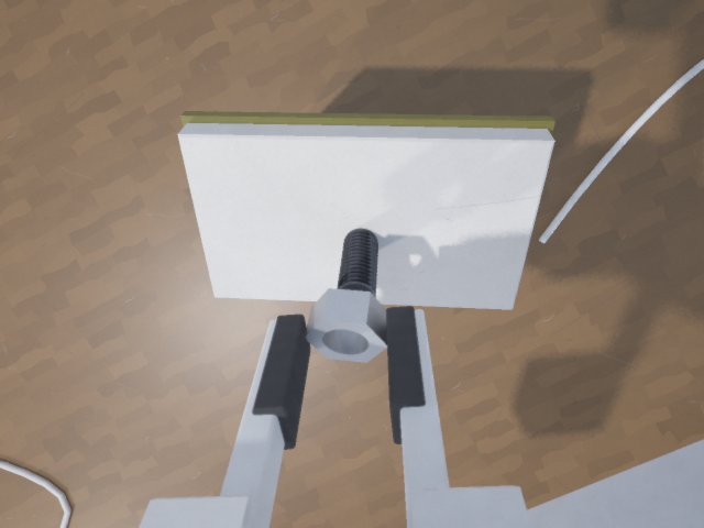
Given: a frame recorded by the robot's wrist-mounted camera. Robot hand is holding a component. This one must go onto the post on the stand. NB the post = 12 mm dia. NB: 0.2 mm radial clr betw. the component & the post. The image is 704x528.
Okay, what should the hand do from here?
Swing the component's back end 3° right and 13° to the near side, pivoting on its leading end. Move the component 1.1 mm right and 3.2 mm to the far side. Then push it straight on.

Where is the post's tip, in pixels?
(355, 298)

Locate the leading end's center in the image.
(350, 310)

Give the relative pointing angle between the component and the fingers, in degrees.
20°

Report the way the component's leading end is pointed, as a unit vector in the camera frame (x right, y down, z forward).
[0.14, -0.76, 0.64]

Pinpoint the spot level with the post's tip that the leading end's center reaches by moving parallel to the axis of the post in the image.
(352, 289)

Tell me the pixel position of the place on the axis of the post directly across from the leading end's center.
(353, 319)
